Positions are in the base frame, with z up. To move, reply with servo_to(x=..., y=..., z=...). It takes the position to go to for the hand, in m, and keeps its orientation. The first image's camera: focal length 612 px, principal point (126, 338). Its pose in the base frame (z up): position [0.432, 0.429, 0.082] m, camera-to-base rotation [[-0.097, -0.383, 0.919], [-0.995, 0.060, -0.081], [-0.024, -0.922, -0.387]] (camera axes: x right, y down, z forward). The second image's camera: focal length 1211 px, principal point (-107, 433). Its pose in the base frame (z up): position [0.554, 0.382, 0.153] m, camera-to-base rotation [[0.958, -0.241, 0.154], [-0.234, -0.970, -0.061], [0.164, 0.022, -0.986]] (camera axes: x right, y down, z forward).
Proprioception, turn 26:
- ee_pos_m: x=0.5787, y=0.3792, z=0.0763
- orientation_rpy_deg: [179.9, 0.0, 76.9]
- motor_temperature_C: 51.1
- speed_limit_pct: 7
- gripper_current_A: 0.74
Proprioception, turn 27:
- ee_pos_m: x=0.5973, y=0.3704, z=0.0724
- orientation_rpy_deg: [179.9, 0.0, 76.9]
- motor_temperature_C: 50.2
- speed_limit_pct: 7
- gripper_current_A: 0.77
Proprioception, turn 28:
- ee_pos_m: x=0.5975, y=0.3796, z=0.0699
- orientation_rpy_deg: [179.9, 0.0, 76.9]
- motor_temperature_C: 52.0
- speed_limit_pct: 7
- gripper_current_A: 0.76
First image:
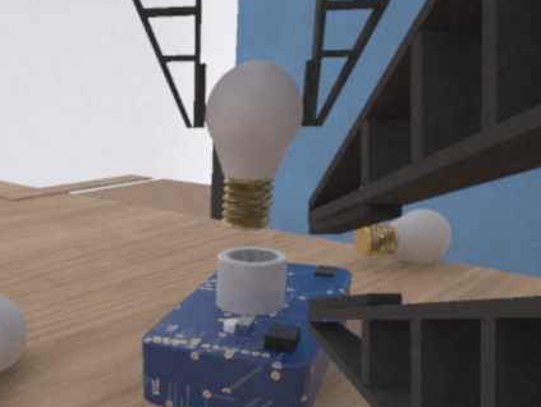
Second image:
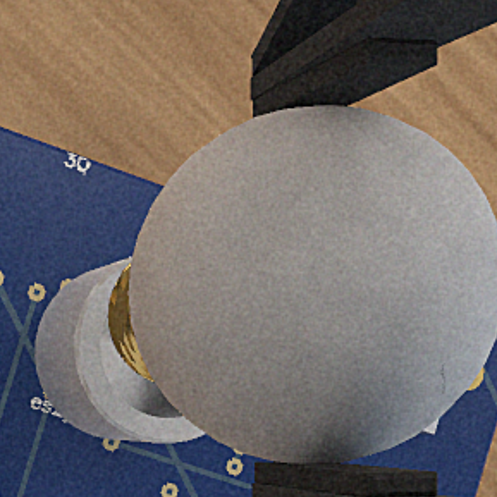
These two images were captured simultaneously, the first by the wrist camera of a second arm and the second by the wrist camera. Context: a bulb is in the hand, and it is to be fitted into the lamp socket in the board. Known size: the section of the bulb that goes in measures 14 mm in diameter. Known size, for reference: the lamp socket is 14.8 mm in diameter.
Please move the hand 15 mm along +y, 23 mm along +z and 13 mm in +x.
servo_to(x=0.6105, y=0.3946, z=0.0929)

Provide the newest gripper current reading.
0.76 A

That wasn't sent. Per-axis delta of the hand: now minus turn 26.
x=0.0188, y=0.0004, z=-0.0064
